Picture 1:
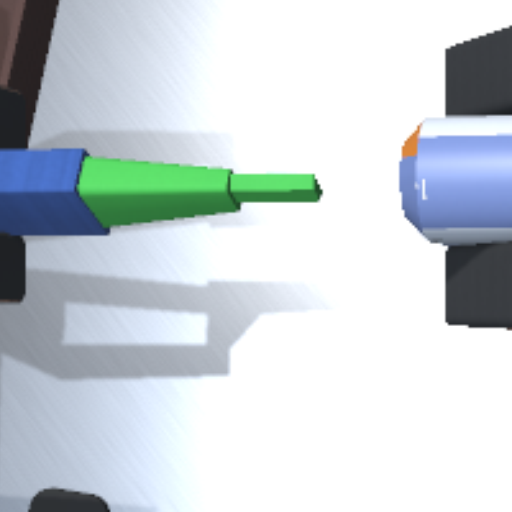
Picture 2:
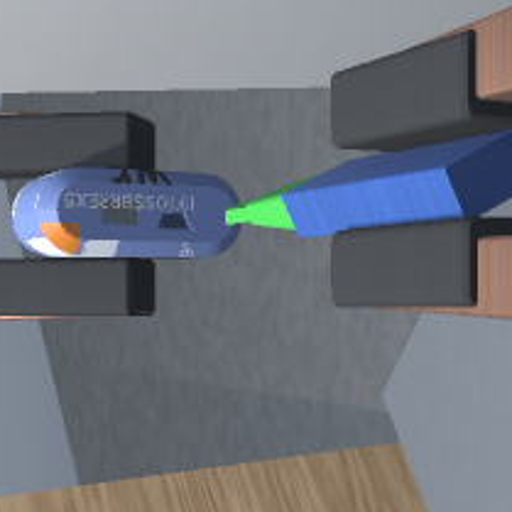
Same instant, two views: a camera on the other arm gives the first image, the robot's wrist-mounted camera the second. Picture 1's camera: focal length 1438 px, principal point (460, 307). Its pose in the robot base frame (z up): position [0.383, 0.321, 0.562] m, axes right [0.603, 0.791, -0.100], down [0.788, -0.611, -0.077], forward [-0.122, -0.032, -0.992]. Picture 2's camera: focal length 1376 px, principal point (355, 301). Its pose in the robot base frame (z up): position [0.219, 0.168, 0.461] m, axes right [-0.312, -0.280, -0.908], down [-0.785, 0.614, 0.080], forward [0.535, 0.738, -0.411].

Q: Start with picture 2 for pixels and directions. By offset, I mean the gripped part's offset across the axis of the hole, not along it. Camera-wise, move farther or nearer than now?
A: Nearer
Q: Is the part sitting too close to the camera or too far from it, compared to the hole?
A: Too far
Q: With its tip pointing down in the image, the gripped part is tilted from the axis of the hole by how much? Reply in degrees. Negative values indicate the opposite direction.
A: 0
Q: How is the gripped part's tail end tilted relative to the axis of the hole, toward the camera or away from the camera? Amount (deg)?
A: 0°
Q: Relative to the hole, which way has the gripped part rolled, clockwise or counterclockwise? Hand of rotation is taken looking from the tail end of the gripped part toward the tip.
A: Counterclockwise
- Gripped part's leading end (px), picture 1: (317, 189)
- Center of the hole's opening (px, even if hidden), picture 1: (433, 180)
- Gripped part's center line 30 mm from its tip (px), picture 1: (82, 192)
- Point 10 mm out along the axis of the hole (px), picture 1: (349, 181)
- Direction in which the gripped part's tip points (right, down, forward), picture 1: [0.98, 0.00, -0.18]
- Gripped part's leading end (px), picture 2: (235, 212)
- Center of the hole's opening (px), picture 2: (174, 221)
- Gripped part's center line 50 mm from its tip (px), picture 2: (416, 185)
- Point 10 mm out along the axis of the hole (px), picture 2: (199, 217)
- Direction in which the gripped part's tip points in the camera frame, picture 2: [-0.48, 0.00, 0.88]
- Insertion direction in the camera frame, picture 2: [-0.48, 0.00, 0.88]
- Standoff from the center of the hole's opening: 14.9 mm
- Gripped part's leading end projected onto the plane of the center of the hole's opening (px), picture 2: (195, 218)
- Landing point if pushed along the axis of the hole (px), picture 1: (439, 187)
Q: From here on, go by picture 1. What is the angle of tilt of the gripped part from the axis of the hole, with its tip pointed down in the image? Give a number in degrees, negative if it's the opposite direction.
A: 0
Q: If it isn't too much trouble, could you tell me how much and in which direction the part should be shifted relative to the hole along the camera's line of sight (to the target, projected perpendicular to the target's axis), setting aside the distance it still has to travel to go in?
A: 3.5 mm toward the camera
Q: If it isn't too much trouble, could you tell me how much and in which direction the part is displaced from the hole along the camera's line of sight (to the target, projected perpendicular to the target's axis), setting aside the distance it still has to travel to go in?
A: 3.5 mm away from the camera
